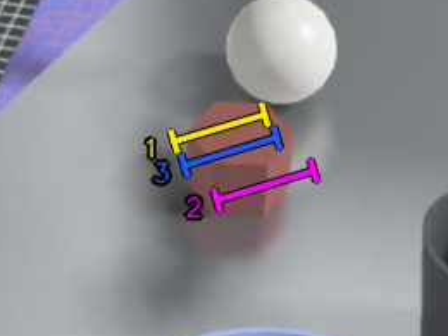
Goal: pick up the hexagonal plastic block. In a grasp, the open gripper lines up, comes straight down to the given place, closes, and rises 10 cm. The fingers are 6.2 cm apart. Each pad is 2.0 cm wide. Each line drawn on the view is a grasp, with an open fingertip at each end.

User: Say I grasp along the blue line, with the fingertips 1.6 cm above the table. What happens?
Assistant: It's held firmly, and lifts cleanly.
